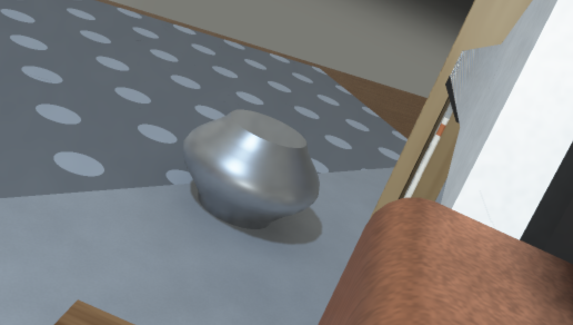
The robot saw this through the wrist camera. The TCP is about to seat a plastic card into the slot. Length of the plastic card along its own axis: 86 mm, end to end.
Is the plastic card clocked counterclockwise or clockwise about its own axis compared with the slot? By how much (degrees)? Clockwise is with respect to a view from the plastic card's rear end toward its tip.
0°
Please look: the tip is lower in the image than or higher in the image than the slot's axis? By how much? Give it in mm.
0.2 mm lower
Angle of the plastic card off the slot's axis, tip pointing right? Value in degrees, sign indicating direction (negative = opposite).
0
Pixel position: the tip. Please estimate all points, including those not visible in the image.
(426, 154)
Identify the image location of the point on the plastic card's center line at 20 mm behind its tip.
(418, 170)
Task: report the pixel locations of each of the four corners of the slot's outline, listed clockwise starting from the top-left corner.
(463, 66), (469, 69), (389, 233), (383, 230)
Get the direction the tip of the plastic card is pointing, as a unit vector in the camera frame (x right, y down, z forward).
[0.20, -0.15, 0.97]
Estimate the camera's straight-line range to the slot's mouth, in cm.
20.8 cm
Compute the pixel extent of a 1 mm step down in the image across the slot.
3.4
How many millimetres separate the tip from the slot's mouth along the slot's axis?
Unclear when looking along the axis: roughly 0 to 9 mm. A side view would settle it.
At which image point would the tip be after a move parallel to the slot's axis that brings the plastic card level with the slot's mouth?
(427, 153)
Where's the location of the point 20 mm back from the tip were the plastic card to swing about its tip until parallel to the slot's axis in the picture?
(418, 170)
